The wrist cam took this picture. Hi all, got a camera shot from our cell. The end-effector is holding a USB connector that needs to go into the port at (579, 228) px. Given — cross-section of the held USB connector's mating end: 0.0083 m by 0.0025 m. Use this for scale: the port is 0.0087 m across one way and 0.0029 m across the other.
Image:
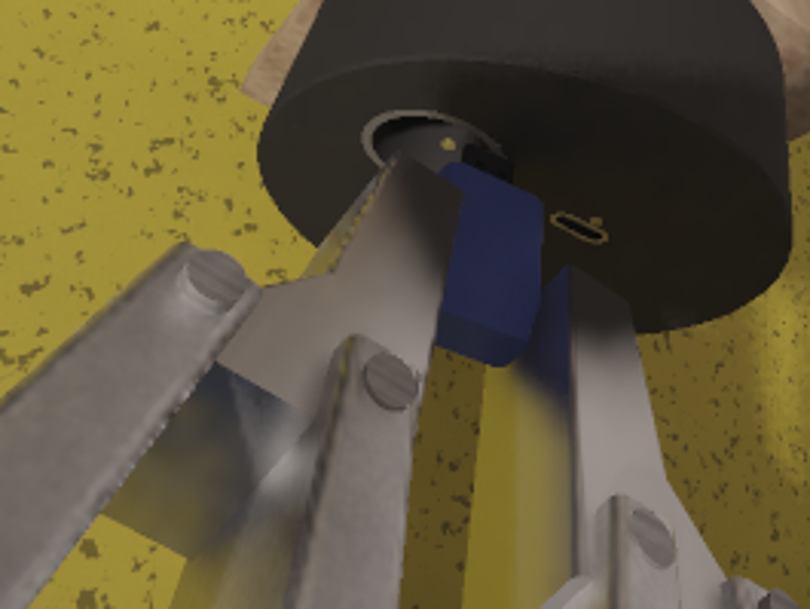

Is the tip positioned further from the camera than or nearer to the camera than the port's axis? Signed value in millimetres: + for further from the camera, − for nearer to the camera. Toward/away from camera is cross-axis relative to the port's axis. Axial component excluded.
-16.6

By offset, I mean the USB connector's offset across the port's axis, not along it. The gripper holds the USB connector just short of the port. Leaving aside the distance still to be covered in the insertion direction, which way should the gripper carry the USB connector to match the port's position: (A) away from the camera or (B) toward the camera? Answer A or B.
A

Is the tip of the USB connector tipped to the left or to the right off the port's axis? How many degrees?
Left, 6.8 degrees

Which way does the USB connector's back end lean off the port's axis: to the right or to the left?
Right

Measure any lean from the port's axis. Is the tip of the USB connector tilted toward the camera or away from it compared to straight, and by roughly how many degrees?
Away from the camera, 12.6°

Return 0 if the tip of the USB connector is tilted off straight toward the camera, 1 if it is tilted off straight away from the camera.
1

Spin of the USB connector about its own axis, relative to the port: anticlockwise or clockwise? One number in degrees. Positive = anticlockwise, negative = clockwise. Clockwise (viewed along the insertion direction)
3.7

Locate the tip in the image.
(488, 156)

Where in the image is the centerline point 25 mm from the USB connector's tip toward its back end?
(472, 313)

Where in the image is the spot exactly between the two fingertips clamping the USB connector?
(476, 276)

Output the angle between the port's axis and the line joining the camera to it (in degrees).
62.7 degrees

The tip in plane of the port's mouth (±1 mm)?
Yes

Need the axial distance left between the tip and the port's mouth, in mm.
0.4 mm

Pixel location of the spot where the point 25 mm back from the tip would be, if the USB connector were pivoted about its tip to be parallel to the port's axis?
(446, 332)

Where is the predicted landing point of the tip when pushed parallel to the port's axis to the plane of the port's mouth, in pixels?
(489, 154)
